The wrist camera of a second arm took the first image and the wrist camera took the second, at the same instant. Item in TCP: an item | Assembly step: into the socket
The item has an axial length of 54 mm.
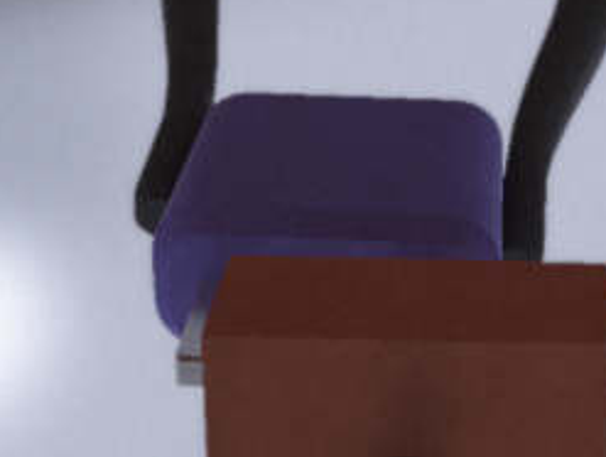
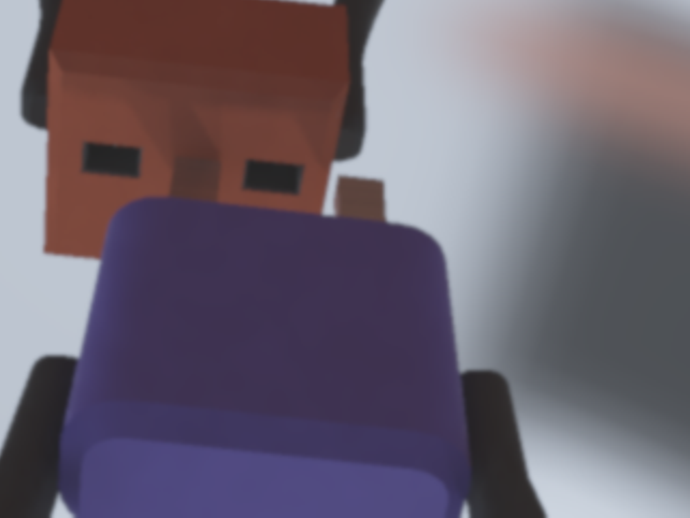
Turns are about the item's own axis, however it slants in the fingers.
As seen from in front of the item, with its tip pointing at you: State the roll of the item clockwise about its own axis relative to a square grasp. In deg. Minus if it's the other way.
-6
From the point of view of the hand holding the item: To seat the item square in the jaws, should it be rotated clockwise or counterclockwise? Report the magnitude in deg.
6° counterclockwise
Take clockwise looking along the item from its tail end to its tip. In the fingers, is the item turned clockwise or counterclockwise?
Clockwise
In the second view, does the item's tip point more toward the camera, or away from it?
Away
